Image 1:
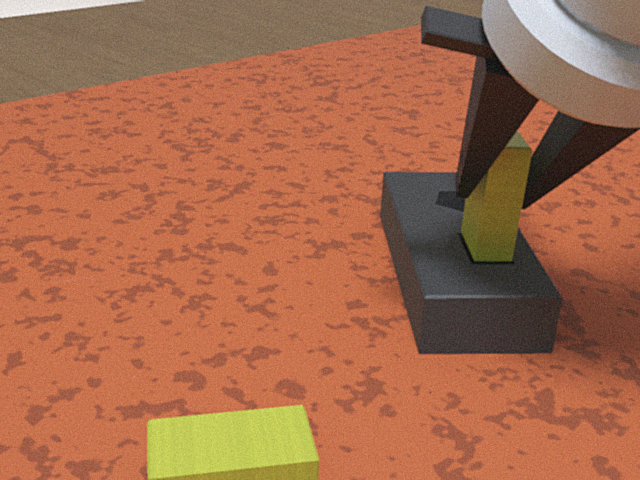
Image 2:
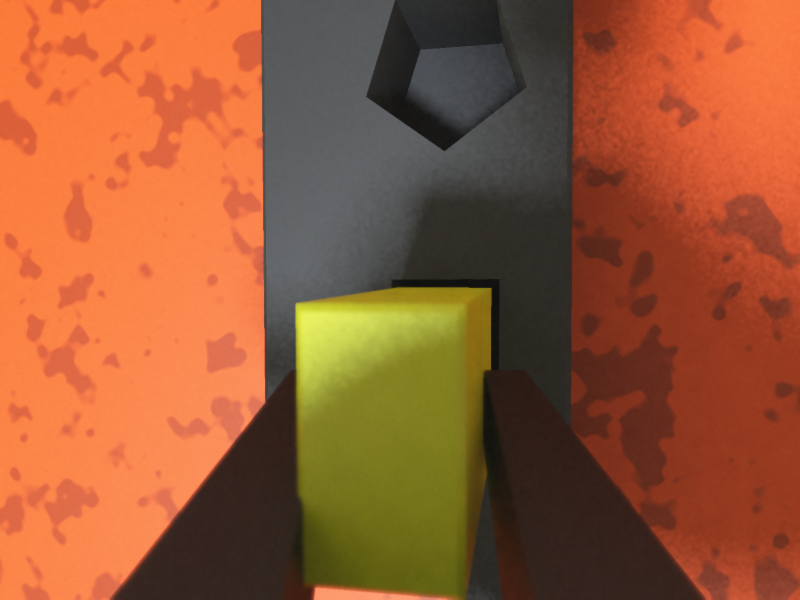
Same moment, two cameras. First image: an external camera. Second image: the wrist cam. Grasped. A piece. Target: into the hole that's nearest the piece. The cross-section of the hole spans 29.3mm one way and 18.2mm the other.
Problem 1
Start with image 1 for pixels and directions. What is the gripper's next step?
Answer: It's lined up and straight, so slide it straight in.
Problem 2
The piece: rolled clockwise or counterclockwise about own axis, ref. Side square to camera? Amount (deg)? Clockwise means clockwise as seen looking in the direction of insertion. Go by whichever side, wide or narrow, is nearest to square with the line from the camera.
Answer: Counterclockwise, 17.2°
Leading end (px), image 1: (485, 246)
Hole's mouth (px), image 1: (485, 248)
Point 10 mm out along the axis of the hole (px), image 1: (487, 226)
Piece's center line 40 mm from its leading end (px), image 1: (499, 159)
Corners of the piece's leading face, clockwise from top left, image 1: (462, 233), (494, 233), (509, 261), (475, 261)
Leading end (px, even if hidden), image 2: (444, 367)
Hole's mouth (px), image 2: (444, 366)
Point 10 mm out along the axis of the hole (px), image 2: (435, 374)
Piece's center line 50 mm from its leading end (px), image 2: (378, 451)
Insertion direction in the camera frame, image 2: [0.20, -0.03, 0.98]
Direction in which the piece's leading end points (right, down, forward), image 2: [0.17, -0.05, 0.98]
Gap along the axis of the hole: 0.5 mm
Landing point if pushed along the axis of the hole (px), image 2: (444, 366)
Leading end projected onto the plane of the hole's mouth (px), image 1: (485, 248)
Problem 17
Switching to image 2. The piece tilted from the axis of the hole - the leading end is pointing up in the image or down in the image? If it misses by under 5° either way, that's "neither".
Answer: neither
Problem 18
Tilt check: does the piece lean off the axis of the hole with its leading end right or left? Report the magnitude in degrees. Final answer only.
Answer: Left, 1.4°
